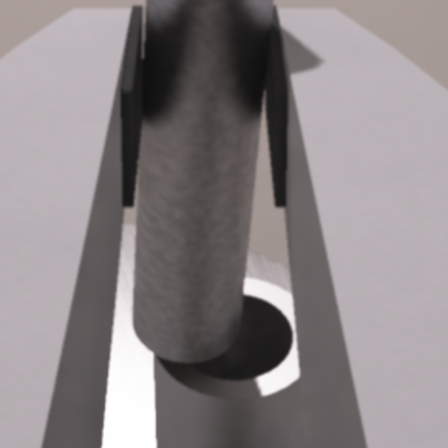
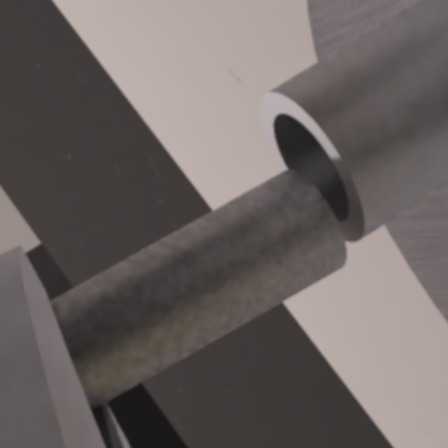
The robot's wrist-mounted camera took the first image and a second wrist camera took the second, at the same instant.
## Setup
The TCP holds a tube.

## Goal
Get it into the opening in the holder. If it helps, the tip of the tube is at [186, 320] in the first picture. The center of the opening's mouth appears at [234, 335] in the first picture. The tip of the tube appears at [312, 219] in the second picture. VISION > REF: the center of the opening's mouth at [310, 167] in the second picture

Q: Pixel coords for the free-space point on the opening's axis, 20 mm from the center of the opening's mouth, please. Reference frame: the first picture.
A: [236, 205]

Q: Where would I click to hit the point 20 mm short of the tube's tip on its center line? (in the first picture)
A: [195, 193]

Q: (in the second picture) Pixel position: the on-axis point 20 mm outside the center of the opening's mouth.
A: [158, 261]

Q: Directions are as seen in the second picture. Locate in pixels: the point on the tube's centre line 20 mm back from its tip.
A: [160, 305]

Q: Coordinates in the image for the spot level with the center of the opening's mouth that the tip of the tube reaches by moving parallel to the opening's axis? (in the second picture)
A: [328, 209]

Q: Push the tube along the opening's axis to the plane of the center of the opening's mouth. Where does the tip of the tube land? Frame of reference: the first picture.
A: [186, 333]

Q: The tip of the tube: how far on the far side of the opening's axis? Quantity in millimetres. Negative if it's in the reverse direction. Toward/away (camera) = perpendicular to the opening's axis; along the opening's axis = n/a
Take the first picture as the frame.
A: 0.3

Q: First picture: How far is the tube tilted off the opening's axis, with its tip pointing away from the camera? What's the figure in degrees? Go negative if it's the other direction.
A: 2

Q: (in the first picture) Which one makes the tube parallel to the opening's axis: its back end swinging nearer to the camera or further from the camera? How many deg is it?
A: Further, 2 deg

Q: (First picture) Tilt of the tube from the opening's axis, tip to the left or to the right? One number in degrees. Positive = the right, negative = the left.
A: -3

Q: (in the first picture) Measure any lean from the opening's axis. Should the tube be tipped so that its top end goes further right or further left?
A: left

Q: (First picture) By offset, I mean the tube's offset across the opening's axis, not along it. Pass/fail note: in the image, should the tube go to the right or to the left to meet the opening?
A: To the right

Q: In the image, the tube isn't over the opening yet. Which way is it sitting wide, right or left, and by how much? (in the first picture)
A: Left, 5.6 mm

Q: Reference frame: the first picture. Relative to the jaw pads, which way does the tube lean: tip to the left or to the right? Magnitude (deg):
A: Left, 3 deg

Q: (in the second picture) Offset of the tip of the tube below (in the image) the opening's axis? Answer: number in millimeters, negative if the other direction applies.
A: 5.0

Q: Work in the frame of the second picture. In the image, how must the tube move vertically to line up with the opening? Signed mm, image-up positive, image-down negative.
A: +5.0 mm

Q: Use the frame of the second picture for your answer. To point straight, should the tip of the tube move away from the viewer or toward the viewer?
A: toward
